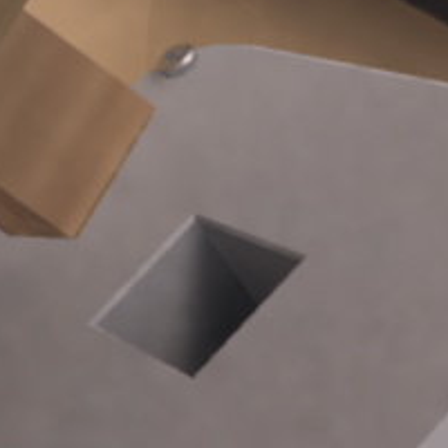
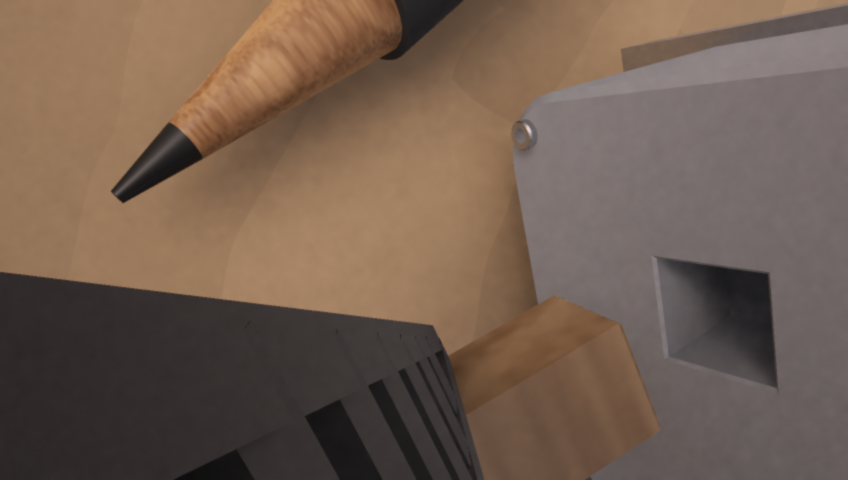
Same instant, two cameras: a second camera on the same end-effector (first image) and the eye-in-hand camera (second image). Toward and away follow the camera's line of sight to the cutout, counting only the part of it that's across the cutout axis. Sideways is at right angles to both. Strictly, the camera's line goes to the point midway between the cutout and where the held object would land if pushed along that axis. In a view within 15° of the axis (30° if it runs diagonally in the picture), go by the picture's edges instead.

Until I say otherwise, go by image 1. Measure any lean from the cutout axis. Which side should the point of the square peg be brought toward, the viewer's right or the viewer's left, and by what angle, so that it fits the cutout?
The viewer's left, 16°
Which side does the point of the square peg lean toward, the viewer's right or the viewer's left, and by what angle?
The viewer's right, 16°
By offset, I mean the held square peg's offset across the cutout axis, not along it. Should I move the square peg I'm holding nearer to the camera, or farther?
I should move it nearer.
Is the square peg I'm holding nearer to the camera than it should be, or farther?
It's farther than it should be.
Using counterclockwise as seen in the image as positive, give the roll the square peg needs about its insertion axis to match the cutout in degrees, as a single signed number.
-5
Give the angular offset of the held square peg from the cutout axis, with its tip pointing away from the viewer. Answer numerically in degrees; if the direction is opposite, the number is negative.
-11
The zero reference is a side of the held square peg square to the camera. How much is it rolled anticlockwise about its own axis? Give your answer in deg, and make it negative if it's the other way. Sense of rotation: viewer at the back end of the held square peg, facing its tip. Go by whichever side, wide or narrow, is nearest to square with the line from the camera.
16
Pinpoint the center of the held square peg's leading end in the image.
[82, 177]
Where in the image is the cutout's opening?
[191, 291]
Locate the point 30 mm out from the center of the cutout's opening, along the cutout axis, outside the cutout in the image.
[12, 54]
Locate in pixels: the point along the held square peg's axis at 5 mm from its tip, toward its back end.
[39, 145]
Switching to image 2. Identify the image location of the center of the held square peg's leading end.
[607, 356]
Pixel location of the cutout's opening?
[711, 320]
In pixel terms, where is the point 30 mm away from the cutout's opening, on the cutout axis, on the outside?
[535, 436]
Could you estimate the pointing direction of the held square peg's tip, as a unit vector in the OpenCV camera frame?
[0.87, -0.45, 0.20]
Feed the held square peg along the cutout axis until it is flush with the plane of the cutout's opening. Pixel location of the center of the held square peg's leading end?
[676, 313]
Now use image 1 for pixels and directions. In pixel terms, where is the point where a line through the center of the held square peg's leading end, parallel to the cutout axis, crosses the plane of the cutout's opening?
[158, 276]
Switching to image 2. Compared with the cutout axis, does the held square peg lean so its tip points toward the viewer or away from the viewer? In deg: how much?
19 deg toward
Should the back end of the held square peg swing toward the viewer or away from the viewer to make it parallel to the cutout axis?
toward
